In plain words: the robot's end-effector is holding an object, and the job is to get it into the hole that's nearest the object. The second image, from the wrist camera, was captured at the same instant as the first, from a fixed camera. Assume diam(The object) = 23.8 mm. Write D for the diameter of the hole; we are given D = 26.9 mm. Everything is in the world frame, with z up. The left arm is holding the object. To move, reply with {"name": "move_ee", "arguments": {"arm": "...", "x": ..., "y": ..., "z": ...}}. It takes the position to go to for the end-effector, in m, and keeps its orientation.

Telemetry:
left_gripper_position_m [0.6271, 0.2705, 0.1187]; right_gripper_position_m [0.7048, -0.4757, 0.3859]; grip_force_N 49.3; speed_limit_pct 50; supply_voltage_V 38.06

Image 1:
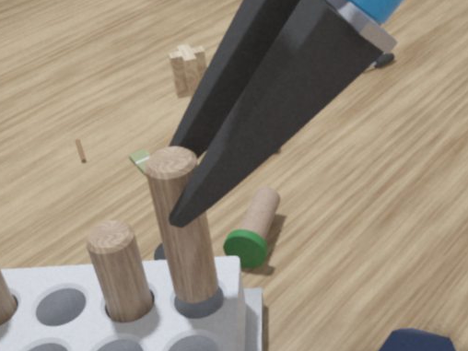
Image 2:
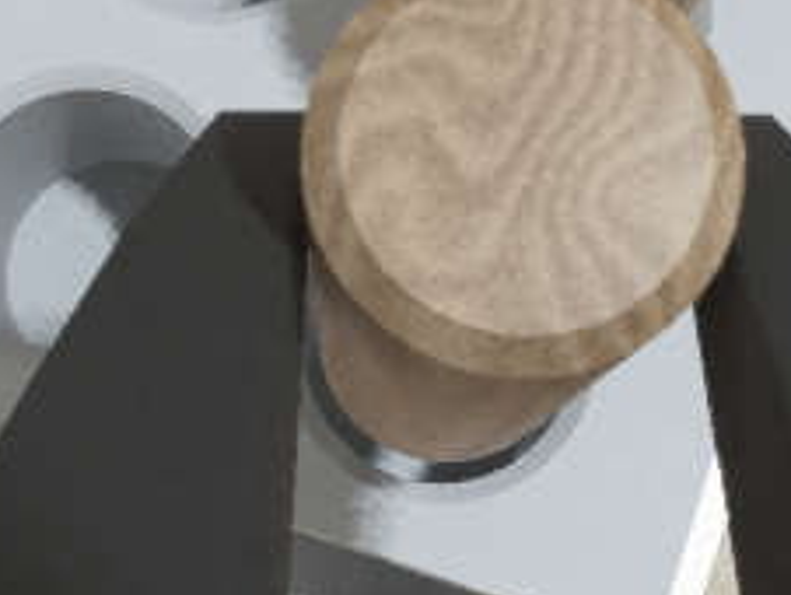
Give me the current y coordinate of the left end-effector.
0.2705
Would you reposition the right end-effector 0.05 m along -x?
{"name": "move_ee", "arguments": {"arm": "right", "x": 0.6548, "y": -0.4757, "z": 0.3859}}
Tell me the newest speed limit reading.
50%
